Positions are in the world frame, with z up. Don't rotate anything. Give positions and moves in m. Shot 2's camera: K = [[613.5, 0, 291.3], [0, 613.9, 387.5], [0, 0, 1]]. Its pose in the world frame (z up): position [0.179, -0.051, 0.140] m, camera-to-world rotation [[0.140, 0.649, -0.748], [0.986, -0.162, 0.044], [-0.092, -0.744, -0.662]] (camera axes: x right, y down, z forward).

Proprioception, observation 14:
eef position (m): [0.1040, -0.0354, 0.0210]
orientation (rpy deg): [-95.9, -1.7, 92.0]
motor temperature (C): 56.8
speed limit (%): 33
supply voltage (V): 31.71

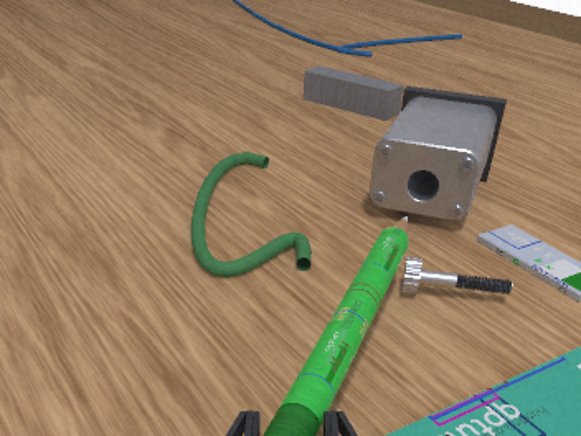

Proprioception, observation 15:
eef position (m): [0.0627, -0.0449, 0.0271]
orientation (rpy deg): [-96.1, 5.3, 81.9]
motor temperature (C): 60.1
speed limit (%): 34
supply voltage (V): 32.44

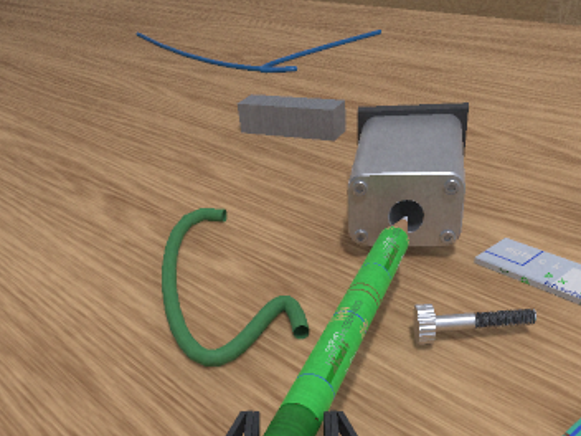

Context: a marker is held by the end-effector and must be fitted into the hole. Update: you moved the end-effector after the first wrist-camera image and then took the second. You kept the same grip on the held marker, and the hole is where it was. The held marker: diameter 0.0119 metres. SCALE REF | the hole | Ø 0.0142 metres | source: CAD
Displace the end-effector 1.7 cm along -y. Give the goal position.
[0.0627, -0.0619, 0.0271]

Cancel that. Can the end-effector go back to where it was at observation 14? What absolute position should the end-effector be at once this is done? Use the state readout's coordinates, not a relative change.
[0.1040, -0.0354, 0.0210]
